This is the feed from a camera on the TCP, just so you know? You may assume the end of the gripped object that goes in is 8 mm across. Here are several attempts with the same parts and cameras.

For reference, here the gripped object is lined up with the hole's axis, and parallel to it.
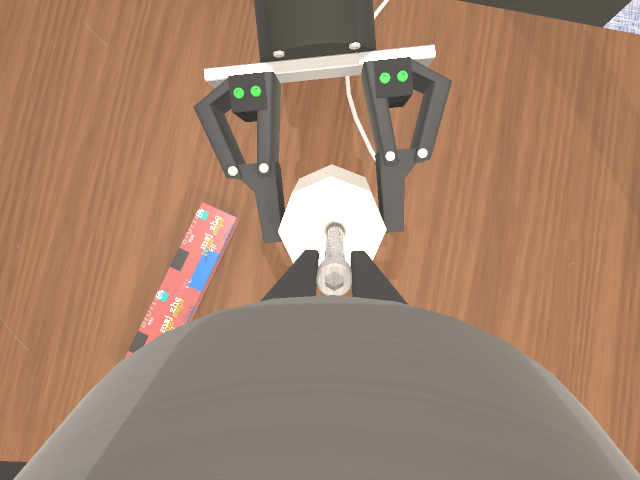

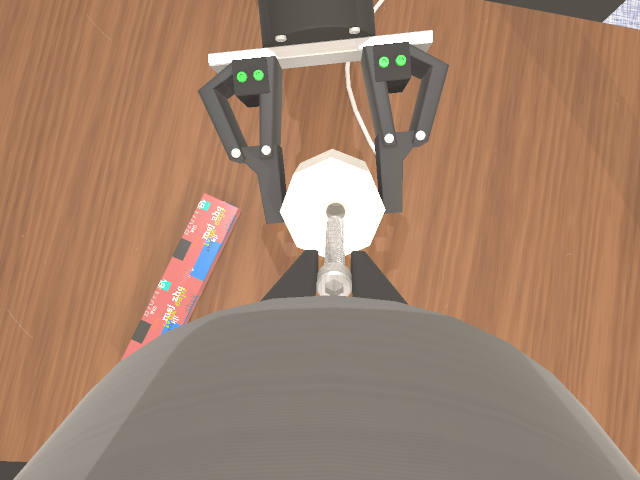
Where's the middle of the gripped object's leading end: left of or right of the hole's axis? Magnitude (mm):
0 mm
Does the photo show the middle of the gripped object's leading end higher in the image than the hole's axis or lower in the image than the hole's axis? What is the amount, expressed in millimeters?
2 mm lower
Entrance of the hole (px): (335, 212)
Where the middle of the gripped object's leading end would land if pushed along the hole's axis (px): (335, 216)

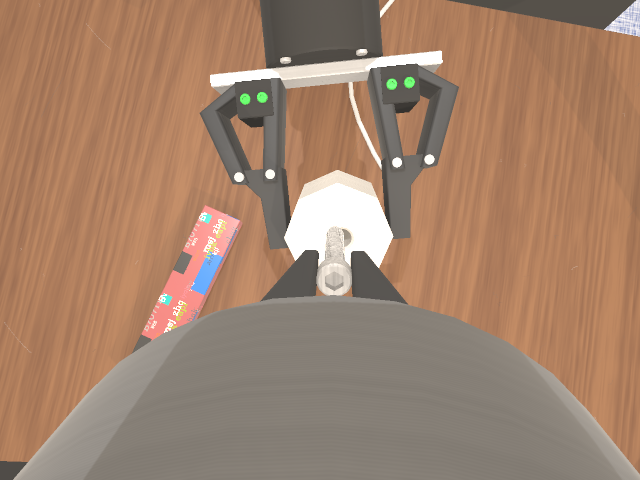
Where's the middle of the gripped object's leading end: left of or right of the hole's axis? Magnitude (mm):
3 mm left
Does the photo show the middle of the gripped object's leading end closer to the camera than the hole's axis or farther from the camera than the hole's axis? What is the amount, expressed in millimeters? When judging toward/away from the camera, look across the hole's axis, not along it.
3 mm closer
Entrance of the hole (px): (341, 238)
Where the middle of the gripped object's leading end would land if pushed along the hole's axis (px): (335, 233)

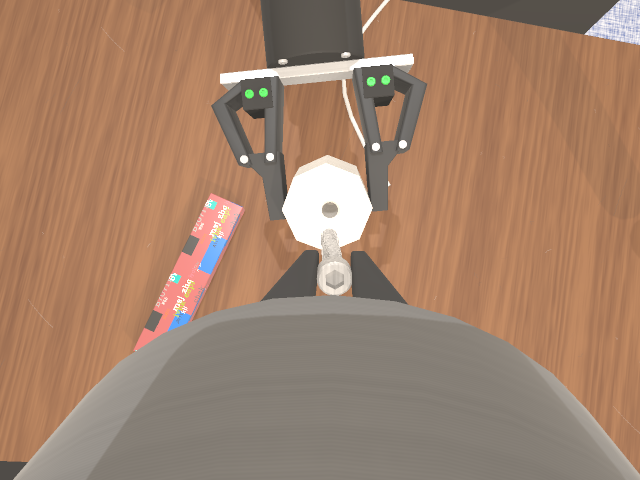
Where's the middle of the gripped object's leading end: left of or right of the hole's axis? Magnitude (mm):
0 mm
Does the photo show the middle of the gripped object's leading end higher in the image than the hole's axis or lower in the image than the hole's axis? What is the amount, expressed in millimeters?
1 mm lower
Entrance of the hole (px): (329, 210)
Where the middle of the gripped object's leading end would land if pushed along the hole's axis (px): (330, 213)
